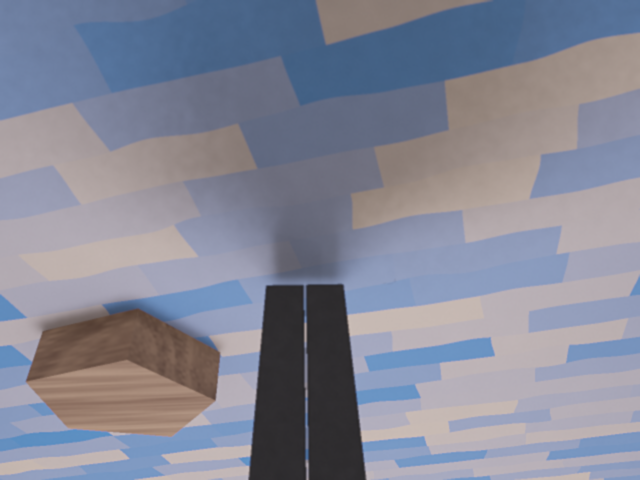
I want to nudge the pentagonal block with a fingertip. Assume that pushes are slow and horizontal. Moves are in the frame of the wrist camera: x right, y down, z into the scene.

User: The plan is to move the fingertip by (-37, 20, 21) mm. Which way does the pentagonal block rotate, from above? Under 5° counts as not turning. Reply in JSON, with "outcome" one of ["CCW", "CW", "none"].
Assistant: {"outcome": "none"}
